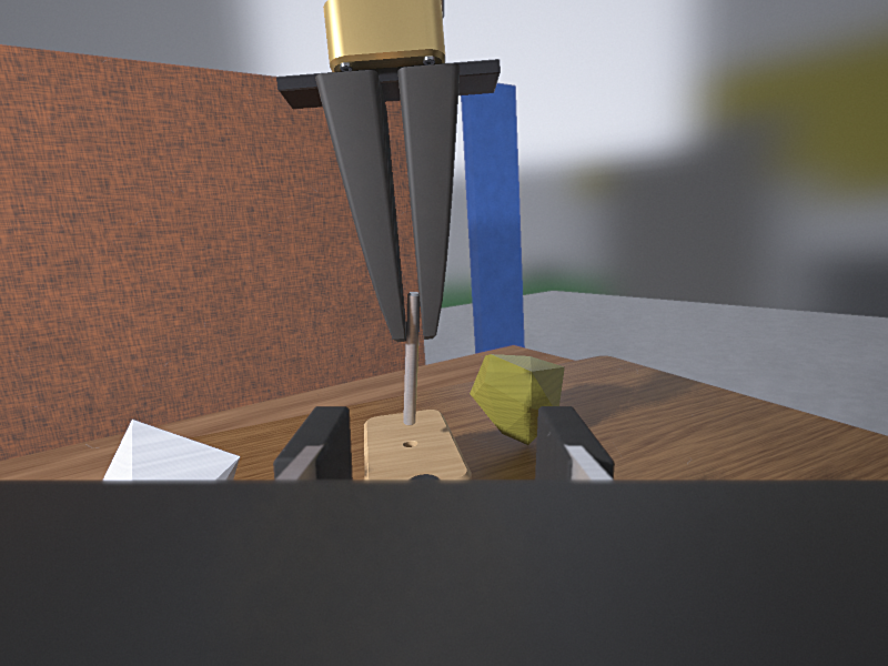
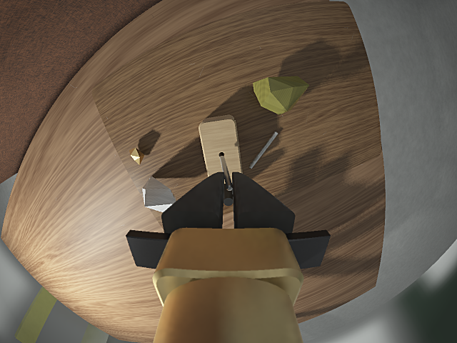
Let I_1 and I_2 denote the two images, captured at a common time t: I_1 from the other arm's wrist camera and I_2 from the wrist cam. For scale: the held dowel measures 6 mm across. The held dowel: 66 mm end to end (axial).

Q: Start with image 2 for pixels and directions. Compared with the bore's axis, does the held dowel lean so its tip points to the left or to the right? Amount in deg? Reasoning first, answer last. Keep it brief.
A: Tip at [222, 157]
50 mm back along its center line: [227, 179]
If it were straight, that would be at [221, 174]
The difference has a component of 6.6 px to the right
At about 1.04 px/mm, that's 6.6 / 1.04 = 6.3 mm
Its tail end leans asin(6.3 / 50) = 7° that way, so its tip points to the left
Answer: left, 7°
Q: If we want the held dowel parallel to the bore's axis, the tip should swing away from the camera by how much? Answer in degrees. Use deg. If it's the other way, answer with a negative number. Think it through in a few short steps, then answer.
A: If it were straight, the held dowel would be seen about 19° from end-on
It's seen about 25° from end-on
Its tail end leans 25 - 19 = 6° further from the camera, so its tip points nearer to the camera
Answer: 6
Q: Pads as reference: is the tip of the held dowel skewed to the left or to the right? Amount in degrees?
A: left, 8°
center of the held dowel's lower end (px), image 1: [409, 423]
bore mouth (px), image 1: [410, 443]
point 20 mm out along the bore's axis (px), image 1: [406, 406]
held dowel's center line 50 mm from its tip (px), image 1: [412, 327]
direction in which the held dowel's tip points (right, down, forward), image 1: [-0.06, 0.95, 0.30]
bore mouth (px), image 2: [221, 154]
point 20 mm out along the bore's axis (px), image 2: [221, 160]
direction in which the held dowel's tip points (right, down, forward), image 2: [-0.14, -0.50, 0.85]
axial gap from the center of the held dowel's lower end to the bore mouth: 10.7 mm
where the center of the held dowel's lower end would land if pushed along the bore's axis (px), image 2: [222, 154]
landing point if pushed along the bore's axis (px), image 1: [411, 443]
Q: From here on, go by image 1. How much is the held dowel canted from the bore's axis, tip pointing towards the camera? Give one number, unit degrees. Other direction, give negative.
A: -7
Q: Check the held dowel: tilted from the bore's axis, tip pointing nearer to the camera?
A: no
